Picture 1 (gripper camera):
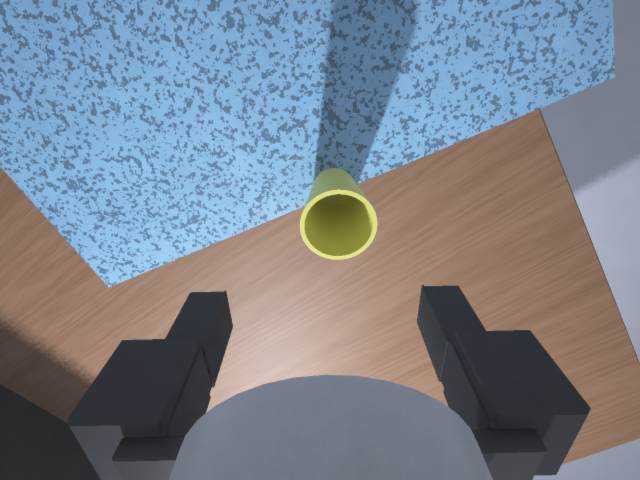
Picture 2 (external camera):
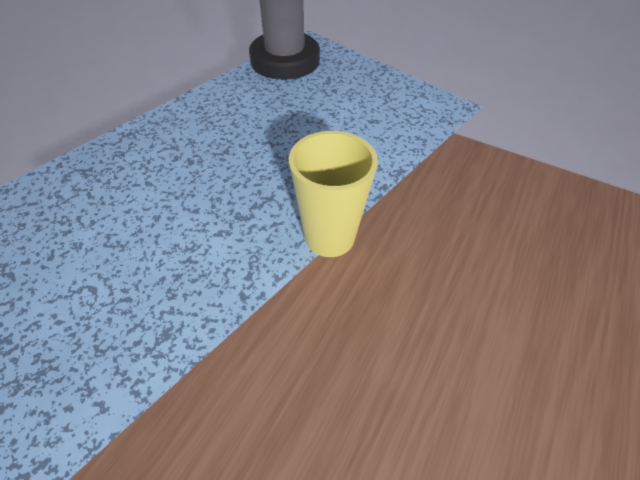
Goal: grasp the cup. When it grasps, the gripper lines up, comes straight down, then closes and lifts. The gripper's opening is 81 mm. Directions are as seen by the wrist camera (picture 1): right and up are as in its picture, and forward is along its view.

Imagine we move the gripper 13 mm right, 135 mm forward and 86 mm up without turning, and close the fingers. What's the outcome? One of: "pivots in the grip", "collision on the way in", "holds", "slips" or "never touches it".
slips

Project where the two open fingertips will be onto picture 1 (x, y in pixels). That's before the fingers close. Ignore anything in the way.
(288, 171) and (387, 168)

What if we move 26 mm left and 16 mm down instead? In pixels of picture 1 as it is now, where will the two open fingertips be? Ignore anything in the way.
(169, 347) and (358, 342)

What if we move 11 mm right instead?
(255, 308) and (444, 304)

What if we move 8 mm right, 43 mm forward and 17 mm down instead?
(265, 323) and (411, 320)

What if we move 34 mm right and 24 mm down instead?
(308, 365) and (497, 361)

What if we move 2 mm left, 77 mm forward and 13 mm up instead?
(258, 265) and (382, 261)

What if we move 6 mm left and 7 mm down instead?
(215, 324) and (404, 319)

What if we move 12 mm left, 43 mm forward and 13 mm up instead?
(229, 269) and (375, 265)

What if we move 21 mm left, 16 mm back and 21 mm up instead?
(162, 262) and (374, 256)
